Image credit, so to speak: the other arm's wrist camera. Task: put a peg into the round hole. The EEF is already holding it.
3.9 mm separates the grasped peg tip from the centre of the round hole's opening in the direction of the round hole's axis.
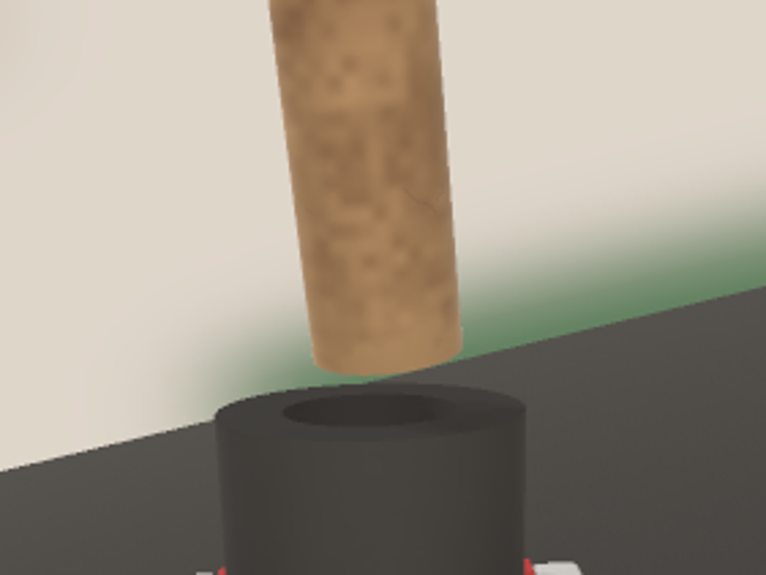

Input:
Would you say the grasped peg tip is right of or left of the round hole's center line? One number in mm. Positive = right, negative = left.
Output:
1.4
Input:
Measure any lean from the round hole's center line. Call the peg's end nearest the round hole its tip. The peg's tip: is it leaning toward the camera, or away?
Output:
away
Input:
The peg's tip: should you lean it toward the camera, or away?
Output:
toward
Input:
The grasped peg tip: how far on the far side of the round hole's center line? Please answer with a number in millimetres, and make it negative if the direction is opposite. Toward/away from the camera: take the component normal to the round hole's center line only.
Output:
0.7
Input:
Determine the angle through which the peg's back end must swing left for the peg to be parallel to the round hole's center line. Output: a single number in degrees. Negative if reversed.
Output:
-4
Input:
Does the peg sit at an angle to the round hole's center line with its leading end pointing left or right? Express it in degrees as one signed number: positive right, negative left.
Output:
4
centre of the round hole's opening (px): [370, 409]
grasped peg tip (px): [387, 351]
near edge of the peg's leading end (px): [389, 374]
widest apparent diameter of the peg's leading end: 150 px
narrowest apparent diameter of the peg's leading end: 43 px
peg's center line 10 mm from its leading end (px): [373, 206]
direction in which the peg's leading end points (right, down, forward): [0.09, 0.88, 0.47]
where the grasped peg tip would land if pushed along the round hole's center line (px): [389, 407]
